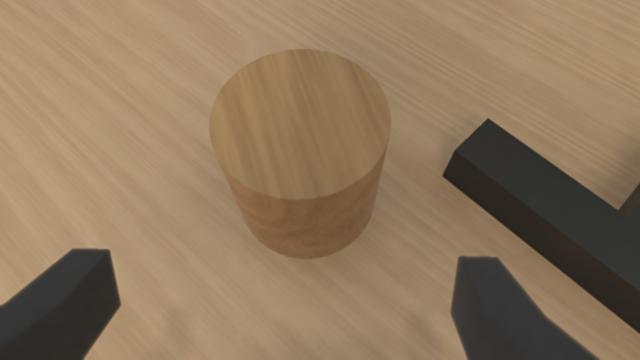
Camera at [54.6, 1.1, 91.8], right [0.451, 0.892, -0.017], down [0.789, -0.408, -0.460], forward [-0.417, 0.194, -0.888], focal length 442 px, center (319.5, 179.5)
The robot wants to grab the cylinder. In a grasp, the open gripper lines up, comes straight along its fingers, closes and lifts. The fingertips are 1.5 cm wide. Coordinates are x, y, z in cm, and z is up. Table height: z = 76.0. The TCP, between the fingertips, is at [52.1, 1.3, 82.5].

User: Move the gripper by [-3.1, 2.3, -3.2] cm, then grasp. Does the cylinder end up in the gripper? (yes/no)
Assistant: yes

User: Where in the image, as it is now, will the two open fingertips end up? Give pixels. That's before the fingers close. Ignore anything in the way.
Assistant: [203, 186] and [430, 190]

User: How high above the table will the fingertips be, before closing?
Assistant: 3.2 cm
